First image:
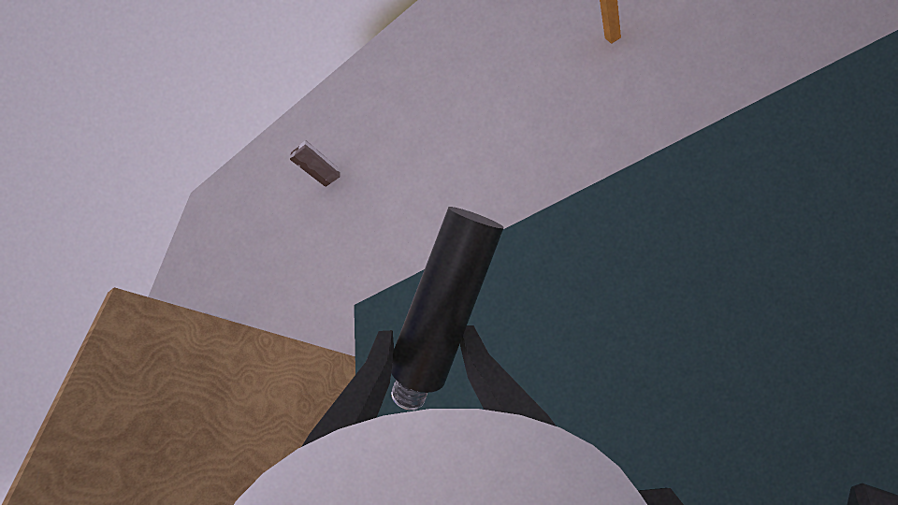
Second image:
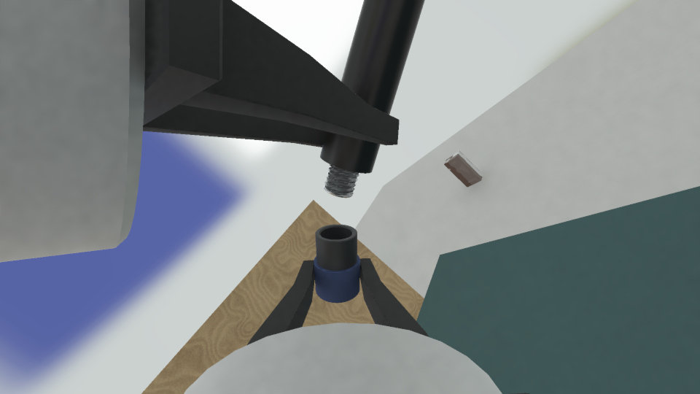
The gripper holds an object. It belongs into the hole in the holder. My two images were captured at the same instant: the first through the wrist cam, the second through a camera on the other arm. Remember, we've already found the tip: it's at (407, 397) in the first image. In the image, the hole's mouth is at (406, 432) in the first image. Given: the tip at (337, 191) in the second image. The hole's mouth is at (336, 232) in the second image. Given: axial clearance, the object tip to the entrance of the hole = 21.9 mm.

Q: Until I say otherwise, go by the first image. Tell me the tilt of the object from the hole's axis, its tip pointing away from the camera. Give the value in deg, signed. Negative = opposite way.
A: -9

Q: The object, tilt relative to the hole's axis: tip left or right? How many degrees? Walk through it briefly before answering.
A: Tip at (407, 397)
50 mm back along its center line: (443, 302)
If it were straight, that would be at (411, 307)
The difference has a component of 33.1 px right
At about 2.5 px/mm, that's 33.1 / 2.5 = 13.2 mm
Its rear end leans asin(13.2 / 50) = 15° that way, so its tip points left
Answer: 15° left

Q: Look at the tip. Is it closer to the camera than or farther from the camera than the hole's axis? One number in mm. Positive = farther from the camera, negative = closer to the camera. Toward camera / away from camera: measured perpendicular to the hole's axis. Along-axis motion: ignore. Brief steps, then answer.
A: The first image: tip at (407, 397), hole at (406, 432)
The second image: tip at (337, 191), hole at (336, 232)
Let g be the gap along the axis, d the offset away from the first image's camera, and s the offset to the right in the first image
s ≈ 0.0 mm
In the first image it looks 14.0 mm out along the axis: 0.57 g + 0.82 d = 14.0
In the second image it looks 20.5 mm out along the axis: 0.91 g + 0.29 d - 0.3 s = 20.5
Solving: g = 21.9 mm, d = 1.8 mm
Answer: +1.8
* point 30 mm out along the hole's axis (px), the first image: (407, 388)
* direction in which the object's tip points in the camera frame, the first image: [-0.33, 0.90, 0.28]
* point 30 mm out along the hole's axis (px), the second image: (334, 176)
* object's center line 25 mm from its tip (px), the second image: (351, 143)
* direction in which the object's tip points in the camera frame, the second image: [-0.27, 0.89, 0.37]
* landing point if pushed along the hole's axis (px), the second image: (338, 230)
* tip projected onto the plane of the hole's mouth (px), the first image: (406, 428)
